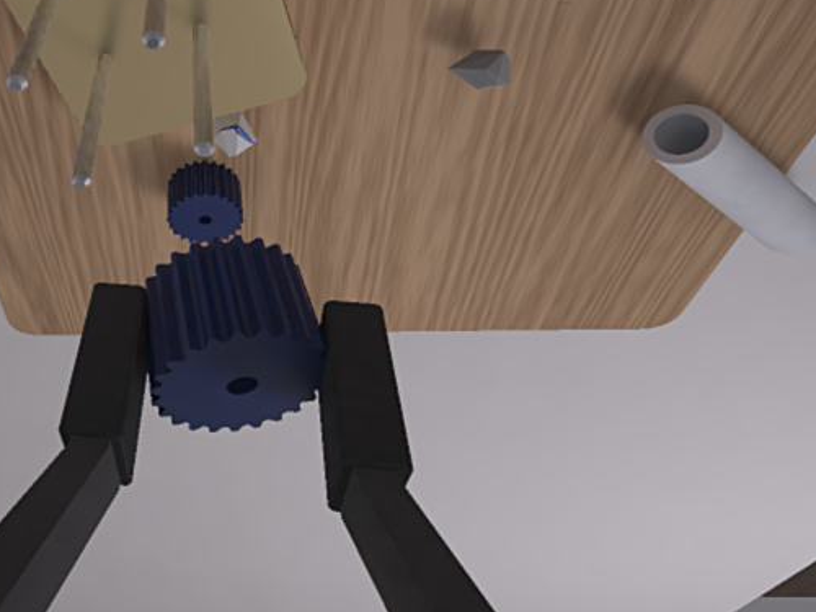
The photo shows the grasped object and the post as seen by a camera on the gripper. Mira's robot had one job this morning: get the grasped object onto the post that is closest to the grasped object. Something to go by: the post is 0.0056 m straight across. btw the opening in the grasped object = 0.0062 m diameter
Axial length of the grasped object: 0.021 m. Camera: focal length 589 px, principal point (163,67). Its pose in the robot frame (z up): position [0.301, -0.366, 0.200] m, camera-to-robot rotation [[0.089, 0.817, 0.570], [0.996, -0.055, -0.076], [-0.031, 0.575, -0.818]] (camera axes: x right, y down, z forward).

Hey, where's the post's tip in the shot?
(204,152)
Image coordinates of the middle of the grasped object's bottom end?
(221,289)
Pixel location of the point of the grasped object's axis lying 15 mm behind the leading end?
(235,355)
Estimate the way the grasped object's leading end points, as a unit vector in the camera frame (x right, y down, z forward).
[-0.11, -0.55, 0.83]
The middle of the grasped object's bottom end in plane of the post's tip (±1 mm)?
No
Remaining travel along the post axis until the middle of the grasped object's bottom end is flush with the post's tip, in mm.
42.8 mm
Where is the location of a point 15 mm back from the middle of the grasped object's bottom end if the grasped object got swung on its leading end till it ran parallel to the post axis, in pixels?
(225,357)
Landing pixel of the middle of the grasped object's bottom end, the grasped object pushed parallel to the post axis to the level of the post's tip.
(213,153)
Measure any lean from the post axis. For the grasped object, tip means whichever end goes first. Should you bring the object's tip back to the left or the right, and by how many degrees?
The right, 8°
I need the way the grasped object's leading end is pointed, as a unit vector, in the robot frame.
[0.02, -0.14, -0.99]
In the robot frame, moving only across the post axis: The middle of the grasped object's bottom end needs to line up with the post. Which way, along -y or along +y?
-y
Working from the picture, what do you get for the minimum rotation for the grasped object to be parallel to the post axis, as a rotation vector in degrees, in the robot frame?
[8, 1, 0]
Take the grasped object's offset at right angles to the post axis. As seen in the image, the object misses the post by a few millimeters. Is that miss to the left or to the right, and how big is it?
To the right, 2.5 mm
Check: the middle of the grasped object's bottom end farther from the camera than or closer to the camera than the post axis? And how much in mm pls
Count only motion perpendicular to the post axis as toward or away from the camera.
0.3 mm farther
